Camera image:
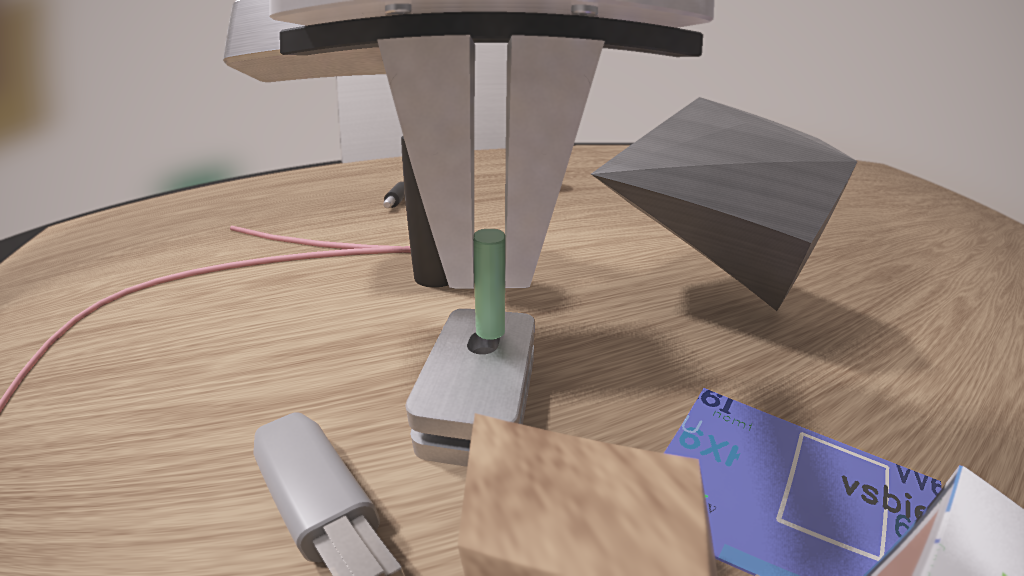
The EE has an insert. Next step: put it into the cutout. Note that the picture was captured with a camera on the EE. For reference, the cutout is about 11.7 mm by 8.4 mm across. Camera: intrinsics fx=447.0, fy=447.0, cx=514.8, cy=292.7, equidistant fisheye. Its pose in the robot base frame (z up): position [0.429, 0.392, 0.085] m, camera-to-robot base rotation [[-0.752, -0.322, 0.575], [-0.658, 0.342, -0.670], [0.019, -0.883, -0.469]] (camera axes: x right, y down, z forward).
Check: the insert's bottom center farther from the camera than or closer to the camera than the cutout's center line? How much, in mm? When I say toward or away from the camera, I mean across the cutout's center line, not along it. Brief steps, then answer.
Bottom at [490, 329], cutout at [483, 342]
Gap along the axis ≈ 1.7 mm
Pushed straight in, it lands at [490, 334]
Its miss has a component of 7.9 px farther from the camera
Scale that way ≈ 2.0 px/mm
Offset = 7.9 / 2.0 = 4.0 mm
Answer: farther, 4.0 mm

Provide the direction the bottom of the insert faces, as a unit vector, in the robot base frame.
[0.00, 0.00, -1.00]

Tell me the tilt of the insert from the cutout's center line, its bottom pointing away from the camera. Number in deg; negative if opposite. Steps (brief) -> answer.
If it were straight, the insert would be seen about 57° from end-on
It's seen about 58° from end-on
Its back end leans 58 - 57 = 1° farther from the camera, so its bottom points closer to the camera
Answer: -1

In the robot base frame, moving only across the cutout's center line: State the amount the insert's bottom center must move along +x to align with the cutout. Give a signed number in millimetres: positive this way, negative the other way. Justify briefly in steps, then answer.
Move right ≈ -1.9 mm, along [-0.71, -0.70, 0.00]
Move farther from the camera ≈ -3.9 mm, along [0.70, -0.71, 0.00]
x: -1.9 × -0.71 + -3.9 × 0.7 = -1.4 mm
Answer: -1.4

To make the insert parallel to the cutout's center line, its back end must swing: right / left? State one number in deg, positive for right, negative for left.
0

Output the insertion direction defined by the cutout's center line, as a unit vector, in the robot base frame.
[0.00, 0.00, -1.00]

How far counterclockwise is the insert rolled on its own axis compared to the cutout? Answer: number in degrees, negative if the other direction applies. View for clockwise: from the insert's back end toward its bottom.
10

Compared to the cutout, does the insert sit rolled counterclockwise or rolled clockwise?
counterclockwise
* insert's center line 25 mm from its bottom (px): [489, 245]
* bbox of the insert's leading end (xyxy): [476, 318, 504, 340]
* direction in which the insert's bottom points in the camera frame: [-0.02, 0.88, 0.47]
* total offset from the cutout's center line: 4.4 mm
